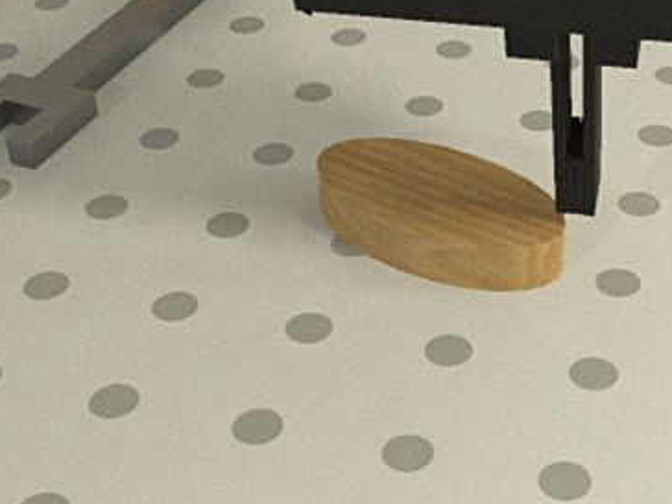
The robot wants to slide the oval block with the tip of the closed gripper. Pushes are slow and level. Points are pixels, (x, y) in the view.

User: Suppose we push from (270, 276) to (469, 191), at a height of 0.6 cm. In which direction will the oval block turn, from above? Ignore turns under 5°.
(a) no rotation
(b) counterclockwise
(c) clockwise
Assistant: c
